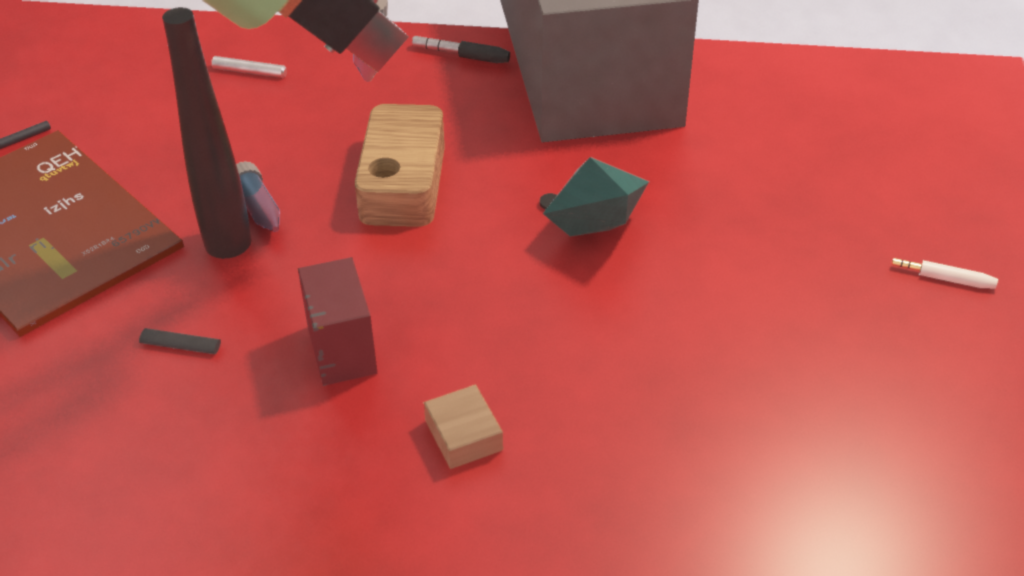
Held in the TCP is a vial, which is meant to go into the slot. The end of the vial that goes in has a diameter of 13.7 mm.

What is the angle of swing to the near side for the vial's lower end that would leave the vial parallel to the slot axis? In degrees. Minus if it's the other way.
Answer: 9

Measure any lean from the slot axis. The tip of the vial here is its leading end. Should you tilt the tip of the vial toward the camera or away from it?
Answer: toward

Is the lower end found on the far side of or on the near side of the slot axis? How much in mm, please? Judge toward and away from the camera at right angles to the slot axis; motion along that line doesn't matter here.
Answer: 4.7 mm to the near side

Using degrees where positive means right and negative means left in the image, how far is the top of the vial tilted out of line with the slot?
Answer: 5°

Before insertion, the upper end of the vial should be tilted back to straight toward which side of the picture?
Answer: Left

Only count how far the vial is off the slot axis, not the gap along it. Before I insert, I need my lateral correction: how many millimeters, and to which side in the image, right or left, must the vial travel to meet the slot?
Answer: 3.5 mm, right

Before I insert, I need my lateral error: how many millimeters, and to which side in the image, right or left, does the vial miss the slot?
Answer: 3.5 mm, left
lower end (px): [367, 79]
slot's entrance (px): [384, 167]
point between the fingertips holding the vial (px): [370, 33]
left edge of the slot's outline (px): [368, 169]
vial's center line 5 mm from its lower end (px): [367, 71]
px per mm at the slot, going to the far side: 1.3
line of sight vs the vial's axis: 46 degrees
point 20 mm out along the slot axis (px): [381, 135]
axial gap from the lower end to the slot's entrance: 57.2 mm
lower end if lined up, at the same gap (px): [374, 73]
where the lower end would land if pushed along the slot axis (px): [377, 174]
